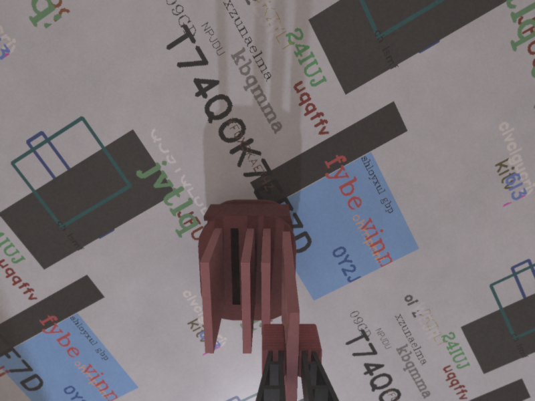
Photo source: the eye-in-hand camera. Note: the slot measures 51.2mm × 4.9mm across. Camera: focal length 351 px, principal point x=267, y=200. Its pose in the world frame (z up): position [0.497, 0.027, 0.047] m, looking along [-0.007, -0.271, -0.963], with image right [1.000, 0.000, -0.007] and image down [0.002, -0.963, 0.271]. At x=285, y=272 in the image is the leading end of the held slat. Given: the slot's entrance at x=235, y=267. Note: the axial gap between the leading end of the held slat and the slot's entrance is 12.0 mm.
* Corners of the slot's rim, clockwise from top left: x=230, y=228, x=238, y=228, x=240, y=304, x=232, y=304
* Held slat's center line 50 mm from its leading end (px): x=289, y=328
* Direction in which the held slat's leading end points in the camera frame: [0.02, -0.29, 0.96]
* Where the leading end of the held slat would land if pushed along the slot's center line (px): x=284, y=263
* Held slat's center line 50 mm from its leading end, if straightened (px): x=290, y=325
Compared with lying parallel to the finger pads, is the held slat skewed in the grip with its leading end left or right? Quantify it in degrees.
Right, 1 degree
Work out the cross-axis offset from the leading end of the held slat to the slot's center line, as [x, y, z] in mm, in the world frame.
[-30.0, -3.1, 0.0]
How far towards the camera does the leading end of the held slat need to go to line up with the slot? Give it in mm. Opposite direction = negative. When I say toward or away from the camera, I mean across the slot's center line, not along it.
-5
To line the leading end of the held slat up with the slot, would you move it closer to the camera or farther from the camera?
Farther
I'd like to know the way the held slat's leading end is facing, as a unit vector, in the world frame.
[0.01, 0.02, -1.00]
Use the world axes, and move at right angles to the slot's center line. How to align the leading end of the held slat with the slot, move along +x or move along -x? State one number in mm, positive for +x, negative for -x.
-30
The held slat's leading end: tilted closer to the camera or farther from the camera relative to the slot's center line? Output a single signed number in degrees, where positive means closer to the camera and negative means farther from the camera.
1
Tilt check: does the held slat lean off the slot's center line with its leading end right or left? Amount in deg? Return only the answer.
Right, 1 degree
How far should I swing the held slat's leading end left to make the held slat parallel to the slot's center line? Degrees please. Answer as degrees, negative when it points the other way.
1
